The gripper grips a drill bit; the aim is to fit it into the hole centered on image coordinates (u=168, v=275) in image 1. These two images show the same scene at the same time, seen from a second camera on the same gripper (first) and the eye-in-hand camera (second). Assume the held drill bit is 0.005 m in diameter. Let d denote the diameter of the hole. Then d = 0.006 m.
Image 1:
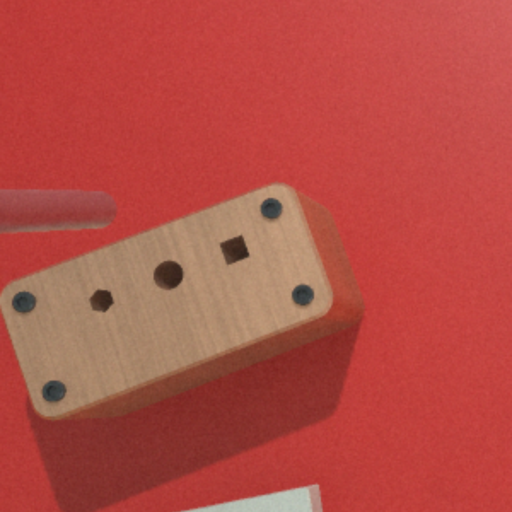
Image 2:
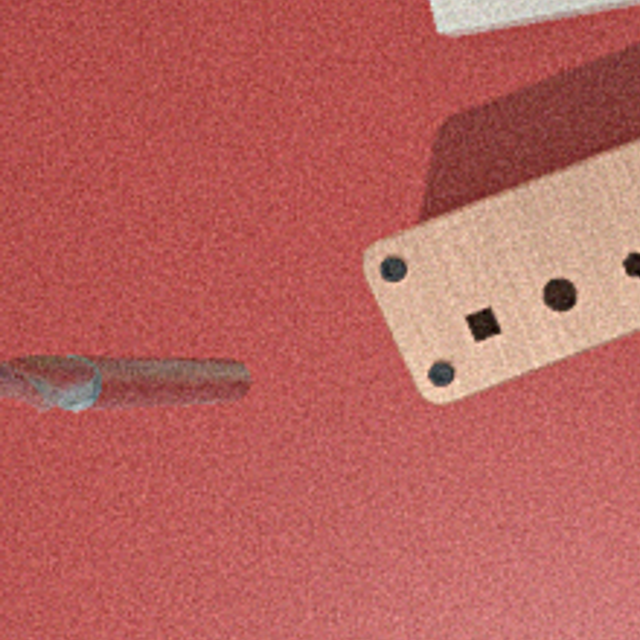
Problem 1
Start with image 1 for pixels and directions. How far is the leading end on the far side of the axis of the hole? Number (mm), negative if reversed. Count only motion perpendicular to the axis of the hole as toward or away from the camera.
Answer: -20
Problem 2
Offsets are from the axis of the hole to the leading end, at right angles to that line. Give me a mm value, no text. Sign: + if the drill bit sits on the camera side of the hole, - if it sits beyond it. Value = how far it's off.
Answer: 20
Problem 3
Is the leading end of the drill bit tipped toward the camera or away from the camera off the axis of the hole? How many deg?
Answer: 3° away
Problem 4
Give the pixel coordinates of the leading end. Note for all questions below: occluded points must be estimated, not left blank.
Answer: (99, 209)
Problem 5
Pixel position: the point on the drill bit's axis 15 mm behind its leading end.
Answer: (46, 210)
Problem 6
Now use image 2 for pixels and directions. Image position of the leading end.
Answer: (229, 380)
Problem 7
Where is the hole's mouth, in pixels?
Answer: (560, 294)
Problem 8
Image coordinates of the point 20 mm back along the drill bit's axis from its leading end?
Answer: (139, 381)
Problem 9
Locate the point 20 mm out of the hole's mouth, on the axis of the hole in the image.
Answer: (535, 308)
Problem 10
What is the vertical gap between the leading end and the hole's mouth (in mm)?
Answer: 81
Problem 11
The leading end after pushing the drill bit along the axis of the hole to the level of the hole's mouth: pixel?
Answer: (432, 301)
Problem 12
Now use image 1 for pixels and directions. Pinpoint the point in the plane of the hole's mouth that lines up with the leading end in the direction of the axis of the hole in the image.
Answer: (274, 269)
